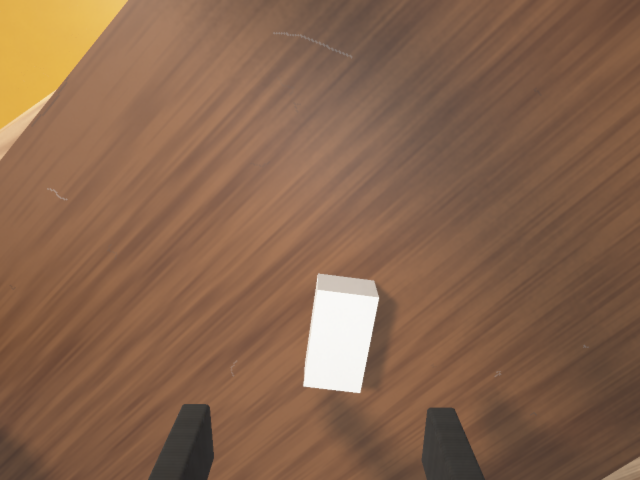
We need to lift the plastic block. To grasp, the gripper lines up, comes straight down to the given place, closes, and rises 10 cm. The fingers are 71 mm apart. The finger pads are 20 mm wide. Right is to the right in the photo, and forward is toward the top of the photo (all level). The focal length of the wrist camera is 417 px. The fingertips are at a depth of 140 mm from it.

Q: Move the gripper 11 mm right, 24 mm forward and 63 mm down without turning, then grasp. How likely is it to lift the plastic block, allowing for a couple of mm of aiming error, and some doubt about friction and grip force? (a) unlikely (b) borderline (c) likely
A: c

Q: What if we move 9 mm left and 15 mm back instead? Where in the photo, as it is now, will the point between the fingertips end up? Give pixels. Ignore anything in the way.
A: (291, 468)

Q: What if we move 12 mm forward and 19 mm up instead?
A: (317, 449)

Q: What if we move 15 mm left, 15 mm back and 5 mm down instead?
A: (276, 456)

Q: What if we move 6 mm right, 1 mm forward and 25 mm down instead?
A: (334, 381)
